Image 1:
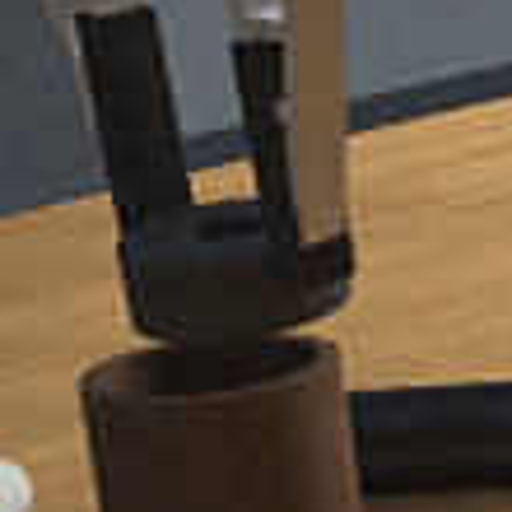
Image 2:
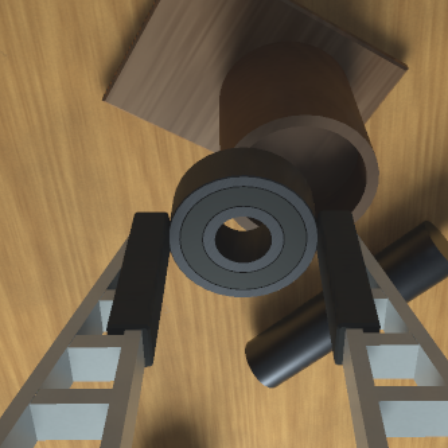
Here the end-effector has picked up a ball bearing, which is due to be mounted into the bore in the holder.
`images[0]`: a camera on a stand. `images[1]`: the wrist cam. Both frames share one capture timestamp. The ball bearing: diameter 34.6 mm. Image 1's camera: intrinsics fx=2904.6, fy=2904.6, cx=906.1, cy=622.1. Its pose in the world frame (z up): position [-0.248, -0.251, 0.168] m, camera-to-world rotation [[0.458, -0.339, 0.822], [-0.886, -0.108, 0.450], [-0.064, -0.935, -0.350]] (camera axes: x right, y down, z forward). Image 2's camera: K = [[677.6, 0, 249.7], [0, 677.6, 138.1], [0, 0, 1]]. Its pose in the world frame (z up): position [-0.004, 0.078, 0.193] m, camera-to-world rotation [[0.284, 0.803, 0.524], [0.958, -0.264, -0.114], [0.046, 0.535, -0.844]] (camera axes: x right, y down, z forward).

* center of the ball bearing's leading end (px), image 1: (242, 306)
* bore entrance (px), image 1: (209, 365)
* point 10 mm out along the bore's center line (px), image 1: (200, 306)
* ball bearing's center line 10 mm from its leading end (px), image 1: (230, 245)
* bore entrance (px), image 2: (299, 183)
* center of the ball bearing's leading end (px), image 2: (243, 208)
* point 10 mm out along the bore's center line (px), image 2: (304, 207)
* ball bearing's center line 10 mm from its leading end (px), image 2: (243, 233)
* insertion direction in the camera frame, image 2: [-0.05, -0.53, 0.84]
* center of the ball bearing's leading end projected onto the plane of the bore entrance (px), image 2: (241, 179)
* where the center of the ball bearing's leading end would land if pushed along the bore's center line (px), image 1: (254, 382)

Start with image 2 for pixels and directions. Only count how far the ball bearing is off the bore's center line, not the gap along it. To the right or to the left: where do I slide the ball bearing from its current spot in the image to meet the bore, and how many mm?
To the right, 15.1 mm

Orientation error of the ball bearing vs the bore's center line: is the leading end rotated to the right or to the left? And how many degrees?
1.5° right

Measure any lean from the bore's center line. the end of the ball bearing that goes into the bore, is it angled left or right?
right

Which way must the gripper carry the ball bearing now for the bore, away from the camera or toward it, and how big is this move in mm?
Away from the camera, 3.7 mm.

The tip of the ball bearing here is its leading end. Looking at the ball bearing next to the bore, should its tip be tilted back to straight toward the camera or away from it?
Its tip should be tilted back toward the camera.

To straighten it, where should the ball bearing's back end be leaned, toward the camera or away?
It should be leaned away from the camera.
